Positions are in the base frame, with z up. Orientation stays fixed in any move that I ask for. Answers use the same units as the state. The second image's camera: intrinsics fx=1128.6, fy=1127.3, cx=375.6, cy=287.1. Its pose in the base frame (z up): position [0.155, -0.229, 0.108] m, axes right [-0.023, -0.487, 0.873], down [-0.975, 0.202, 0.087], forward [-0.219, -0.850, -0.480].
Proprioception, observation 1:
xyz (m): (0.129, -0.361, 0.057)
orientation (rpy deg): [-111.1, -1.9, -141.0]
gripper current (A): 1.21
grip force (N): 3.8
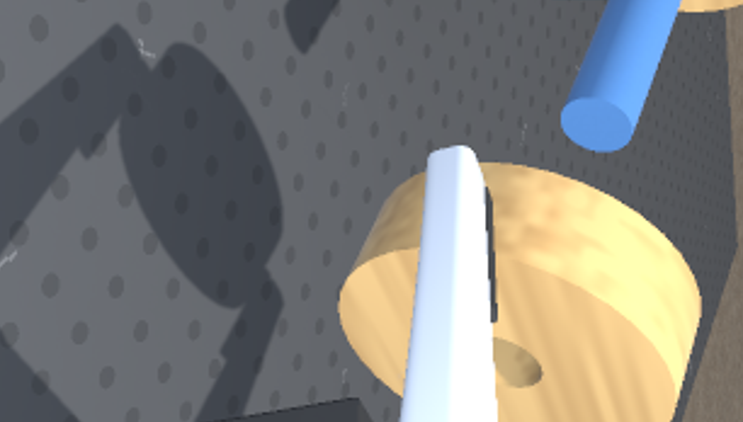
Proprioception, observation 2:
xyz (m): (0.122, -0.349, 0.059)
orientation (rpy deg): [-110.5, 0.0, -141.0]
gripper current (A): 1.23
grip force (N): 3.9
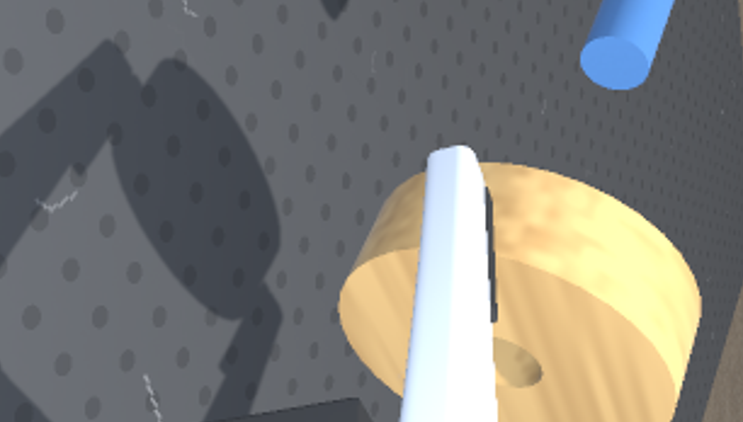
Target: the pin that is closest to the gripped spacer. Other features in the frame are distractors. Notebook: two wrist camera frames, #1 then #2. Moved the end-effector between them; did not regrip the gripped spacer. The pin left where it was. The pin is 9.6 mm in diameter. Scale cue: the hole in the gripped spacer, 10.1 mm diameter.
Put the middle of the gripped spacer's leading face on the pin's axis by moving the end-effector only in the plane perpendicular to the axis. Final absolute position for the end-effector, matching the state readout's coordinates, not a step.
(0.122, -0.349, 0.059)
